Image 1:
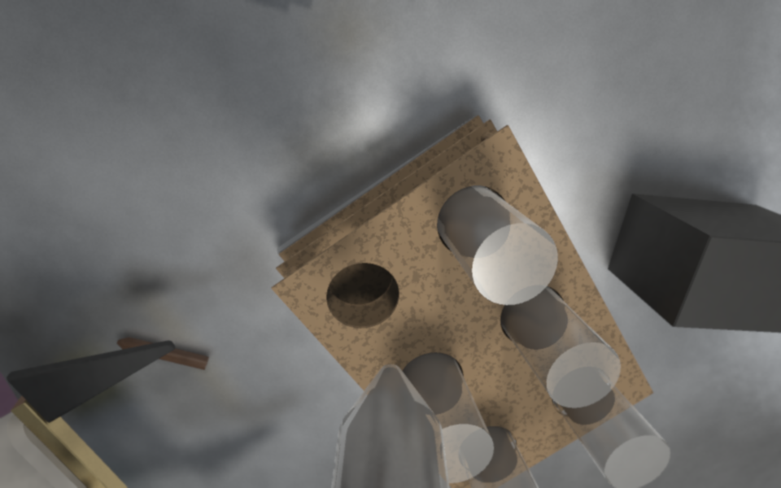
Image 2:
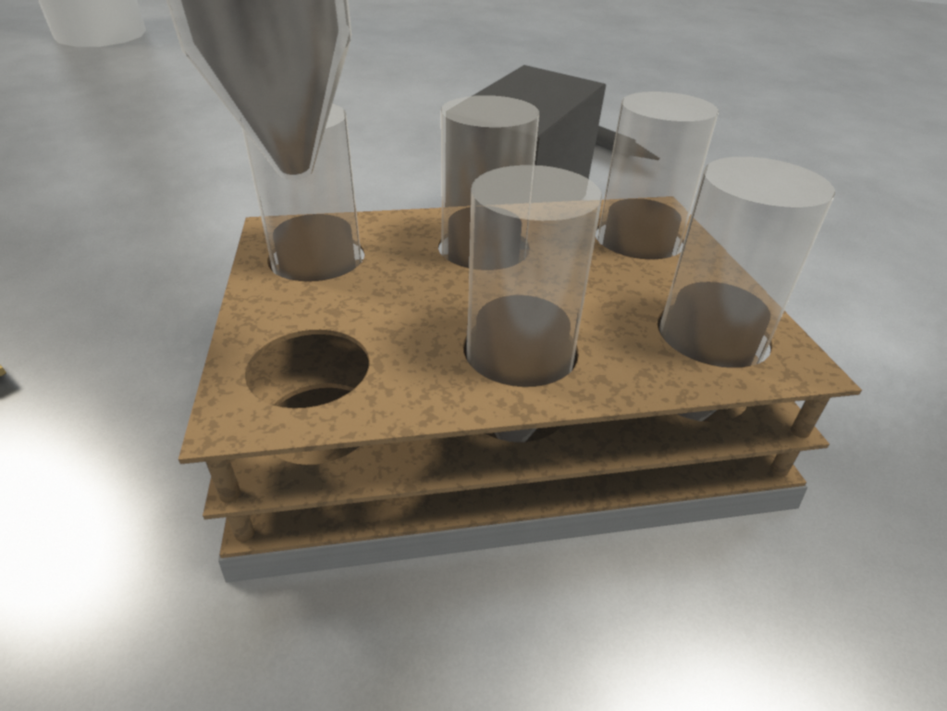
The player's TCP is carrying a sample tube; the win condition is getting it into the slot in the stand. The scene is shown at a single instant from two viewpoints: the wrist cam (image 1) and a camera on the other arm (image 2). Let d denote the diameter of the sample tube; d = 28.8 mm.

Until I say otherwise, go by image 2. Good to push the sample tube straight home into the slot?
Not yet. Swing the sample tube's back end 2.1° right and 8.7° away from the camera, pivoting on its tip. Shift the sample tube 4.9 mm left and 1.9 mm towards the camera. Then guide it straight in.
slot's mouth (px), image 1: [363, 296]
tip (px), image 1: [390, 372]
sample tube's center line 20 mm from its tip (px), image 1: [390, 419]
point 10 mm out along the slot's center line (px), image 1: [365, 307]
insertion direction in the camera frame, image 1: [-0.14, -0.36, 0.92]
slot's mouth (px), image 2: [308, 365]
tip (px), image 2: [295, 170]
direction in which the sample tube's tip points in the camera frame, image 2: [-0.03, 0.66, 0.75]
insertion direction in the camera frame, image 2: [-0.02, 0.77, 0.64]
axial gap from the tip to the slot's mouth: 50.3 mm
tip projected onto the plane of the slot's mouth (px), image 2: [326, 358]
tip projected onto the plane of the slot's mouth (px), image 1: [374, 300]

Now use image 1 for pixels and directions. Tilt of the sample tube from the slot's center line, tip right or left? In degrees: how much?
8.4° right

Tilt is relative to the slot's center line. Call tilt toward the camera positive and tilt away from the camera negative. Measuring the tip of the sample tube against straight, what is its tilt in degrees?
+2.9°

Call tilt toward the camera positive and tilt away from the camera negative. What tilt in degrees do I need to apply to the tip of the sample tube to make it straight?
-2.9°
